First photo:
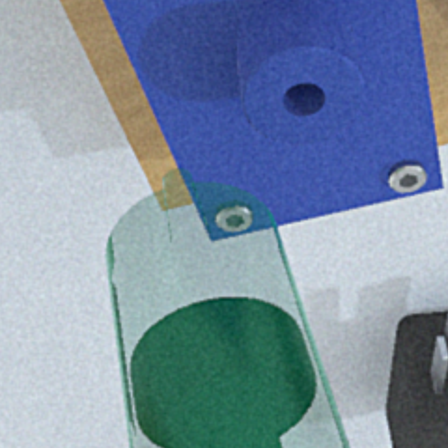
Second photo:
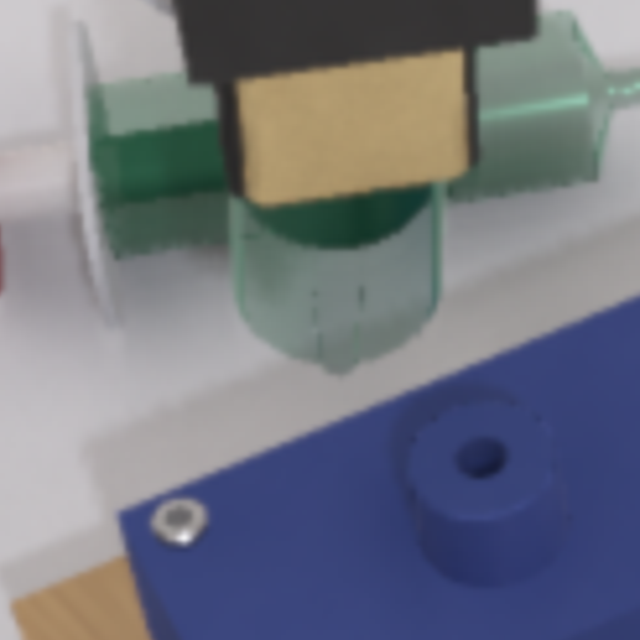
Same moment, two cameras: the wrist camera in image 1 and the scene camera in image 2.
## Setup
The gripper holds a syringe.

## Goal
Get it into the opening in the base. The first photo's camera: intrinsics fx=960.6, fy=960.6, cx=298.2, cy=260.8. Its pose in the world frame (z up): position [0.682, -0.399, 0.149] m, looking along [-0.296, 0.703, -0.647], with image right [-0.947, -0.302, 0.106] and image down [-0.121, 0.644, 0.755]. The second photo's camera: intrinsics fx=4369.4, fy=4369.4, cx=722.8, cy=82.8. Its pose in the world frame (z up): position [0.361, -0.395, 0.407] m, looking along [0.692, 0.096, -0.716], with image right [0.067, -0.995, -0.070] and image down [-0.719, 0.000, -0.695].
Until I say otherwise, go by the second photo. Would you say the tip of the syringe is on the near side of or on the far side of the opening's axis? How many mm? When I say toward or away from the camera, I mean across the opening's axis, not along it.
17 mm to the far side
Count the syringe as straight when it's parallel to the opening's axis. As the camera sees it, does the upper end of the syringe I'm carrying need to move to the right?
No
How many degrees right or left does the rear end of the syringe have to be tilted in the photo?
6° left.
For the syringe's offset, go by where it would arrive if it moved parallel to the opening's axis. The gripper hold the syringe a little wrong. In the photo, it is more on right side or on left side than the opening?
Left side
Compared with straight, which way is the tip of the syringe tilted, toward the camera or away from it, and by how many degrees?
Away from the camera, 7°
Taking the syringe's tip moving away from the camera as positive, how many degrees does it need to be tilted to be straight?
-7°
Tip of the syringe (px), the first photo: (177, 179)
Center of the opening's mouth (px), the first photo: (304, 99)
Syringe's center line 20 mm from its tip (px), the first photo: (200, 279)
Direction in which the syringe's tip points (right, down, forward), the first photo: [-0.23, -0.67, 0.71]
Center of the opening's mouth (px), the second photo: (481, 457)
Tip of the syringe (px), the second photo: (338, 360)
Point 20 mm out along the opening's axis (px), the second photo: (460, 332)
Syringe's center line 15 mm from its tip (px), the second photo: (337, 277)
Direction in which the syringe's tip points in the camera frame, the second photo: [-0.06, 0.62, 0.78]
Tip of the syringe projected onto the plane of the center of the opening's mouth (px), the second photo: (338, 363)
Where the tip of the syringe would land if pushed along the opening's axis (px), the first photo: (177, 177)
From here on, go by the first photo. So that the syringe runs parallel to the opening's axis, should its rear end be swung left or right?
Left
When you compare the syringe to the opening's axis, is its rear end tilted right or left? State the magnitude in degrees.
7 degrees right
